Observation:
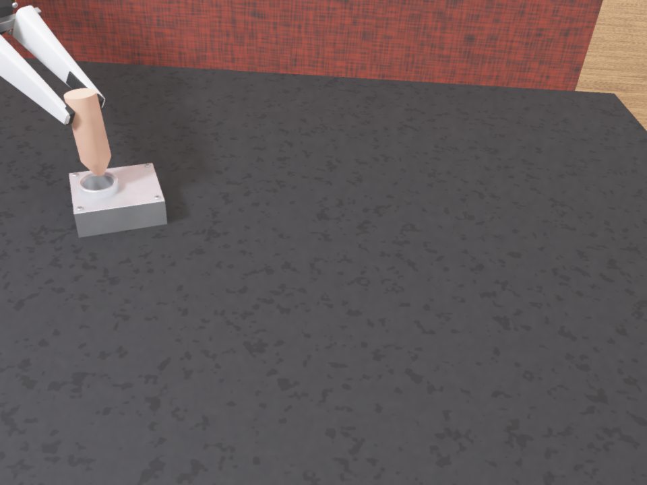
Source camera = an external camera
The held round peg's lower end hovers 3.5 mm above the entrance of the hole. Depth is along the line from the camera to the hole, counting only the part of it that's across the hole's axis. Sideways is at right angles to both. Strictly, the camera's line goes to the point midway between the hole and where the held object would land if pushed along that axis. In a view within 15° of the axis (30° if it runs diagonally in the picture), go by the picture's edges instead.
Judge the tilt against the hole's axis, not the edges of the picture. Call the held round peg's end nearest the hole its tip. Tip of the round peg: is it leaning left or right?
Right.
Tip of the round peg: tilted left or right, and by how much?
Right by 4°
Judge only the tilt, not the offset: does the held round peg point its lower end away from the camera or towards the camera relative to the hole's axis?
towards
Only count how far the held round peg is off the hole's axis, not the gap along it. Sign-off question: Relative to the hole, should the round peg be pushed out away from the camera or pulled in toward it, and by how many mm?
In toward the camera, 6 mm
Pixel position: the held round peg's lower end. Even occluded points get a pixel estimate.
(99, 174)
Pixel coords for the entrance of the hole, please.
(98, 180)
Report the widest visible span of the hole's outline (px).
31
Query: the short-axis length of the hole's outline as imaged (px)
15
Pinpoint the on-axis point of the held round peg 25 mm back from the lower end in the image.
(93, 148)
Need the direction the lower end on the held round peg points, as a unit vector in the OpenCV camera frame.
[0.03, 0.84, 0.54]
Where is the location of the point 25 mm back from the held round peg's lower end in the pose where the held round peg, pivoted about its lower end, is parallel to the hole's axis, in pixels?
(95, 149)
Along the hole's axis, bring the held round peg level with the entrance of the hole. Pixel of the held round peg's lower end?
(100, 177)
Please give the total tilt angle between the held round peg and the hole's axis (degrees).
7
